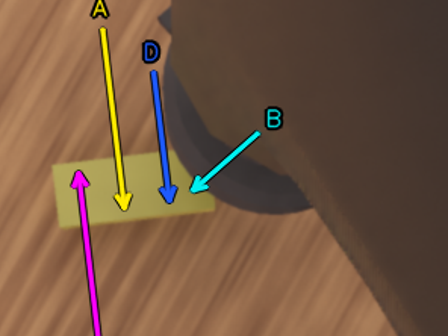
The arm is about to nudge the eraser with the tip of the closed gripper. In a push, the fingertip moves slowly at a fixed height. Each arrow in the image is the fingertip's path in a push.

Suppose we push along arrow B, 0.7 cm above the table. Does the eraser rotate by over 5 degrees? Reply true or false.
true
